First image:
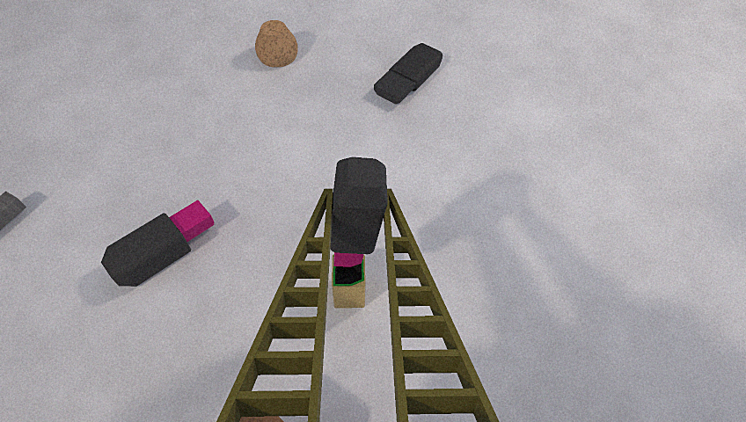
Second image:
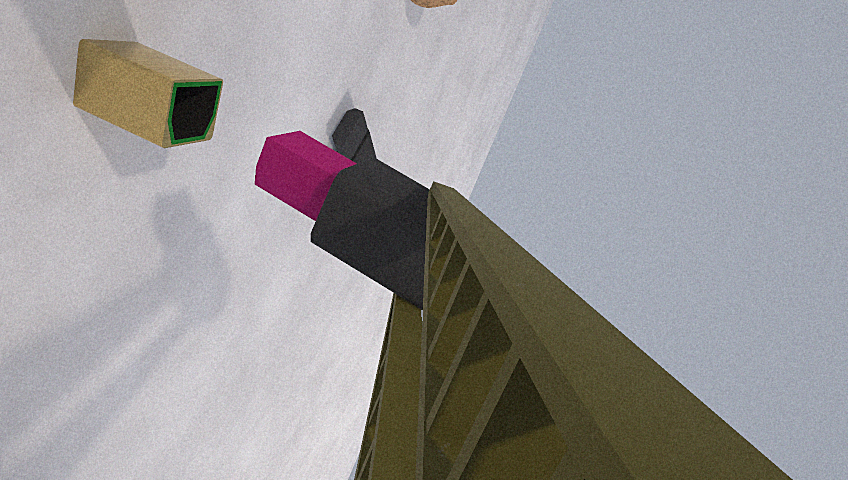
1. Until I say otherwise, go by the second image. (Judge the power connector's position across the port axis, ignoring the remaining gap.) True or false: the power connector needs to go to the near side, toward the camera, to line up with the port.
False
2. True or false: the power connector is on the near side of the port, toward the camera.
True
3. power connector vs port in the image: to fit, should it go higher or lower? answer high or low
high
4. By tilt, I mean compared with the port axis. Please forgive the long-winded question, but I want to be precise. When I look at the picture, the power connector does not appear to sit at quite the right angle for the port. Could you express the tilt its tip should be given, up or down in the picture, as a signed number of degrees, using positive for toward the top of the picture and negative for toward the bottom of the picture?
-6°
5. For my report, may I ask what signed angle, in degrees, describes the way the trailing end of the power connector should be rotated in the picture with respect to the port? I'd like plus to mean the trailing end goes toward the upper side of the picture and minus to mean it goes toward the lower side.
+6°
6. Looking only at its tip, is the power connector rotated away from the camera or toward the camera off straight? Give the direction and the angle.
Toward the camera, 3°
